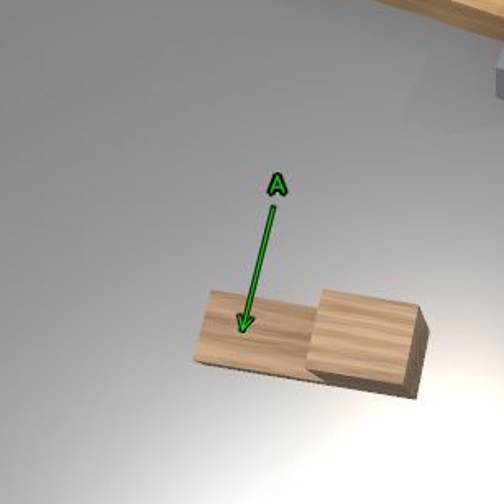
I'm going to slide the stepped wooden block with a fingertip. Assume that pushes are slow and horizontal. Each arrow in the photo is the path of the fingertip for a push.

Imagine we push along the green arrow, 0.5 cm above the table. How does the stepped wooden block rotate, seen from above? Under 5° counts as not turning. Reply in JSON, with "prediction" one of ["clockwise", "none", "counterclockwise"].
{"prediction": "counterclockwise"}
